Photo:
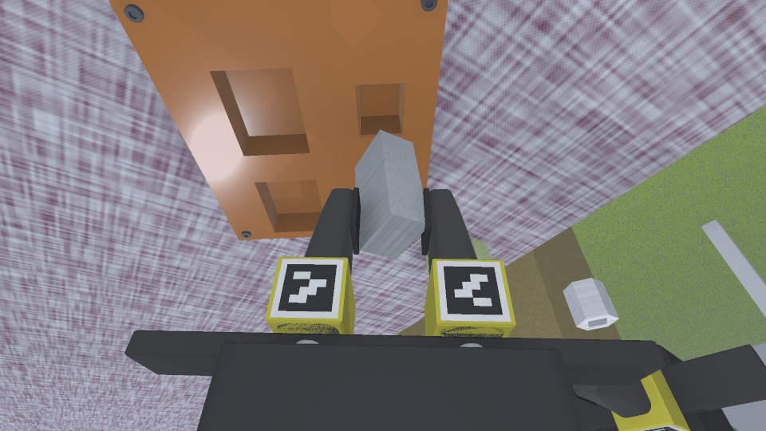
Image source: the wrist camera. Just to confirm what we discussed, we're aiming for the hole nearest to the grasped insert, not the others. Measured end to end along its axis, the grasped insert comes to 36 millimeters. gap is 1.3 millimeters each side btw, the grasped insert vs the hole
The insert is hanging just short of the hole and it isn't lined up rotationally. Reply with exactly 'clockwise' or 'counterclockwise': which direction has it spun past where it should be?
clockwise
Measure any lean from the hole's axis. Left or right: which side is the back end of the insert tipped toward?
Right
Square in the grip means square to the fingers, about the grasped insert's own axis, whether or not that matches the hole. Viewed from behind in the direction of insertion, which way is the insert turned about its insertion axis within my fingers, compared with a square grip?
Clockwise
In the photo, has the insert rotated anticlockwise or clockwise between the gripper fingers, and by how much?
It has rotated 30° clockwise between the fingers.
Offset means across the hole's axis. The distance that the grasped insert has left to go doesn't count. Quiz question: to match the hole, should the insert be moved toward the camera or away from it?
Toward it
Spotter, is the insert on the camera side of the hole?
No
